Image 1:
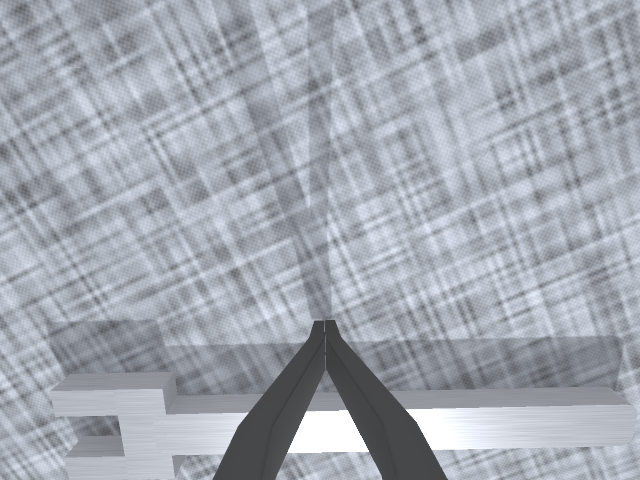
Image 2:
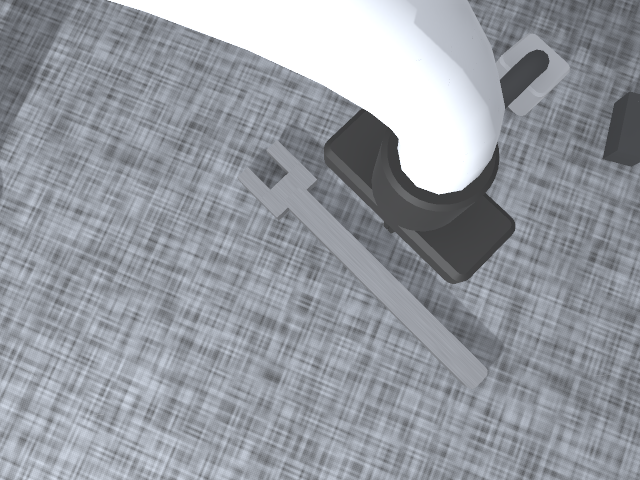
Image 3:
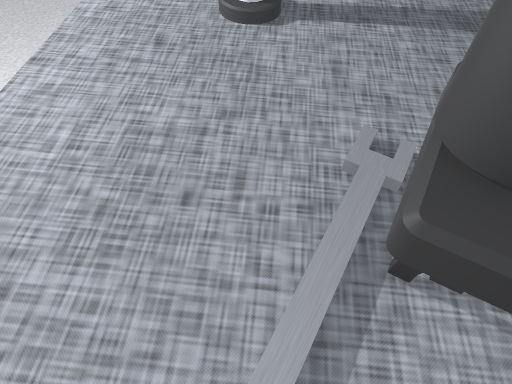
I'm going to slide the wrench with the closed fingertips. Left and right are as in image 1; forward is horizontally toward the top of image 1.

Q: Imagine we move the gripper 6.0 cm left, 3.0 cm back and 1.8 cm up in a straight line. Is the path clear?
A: Yes
